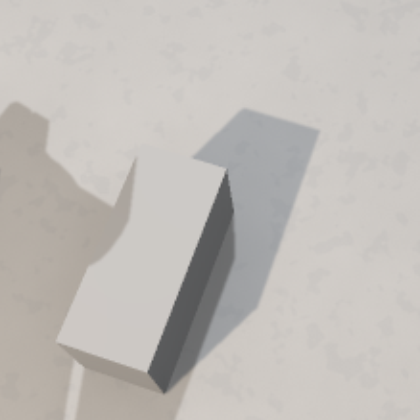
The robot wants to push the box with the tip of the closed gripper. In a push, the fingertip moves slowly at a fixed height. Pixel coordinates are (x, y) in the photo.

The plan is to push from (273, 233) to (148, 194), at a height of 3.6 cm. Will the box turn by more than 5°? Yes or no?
Yes

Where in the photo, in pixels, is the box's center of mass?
(153, 270)

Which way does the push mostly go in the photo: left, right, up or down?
left
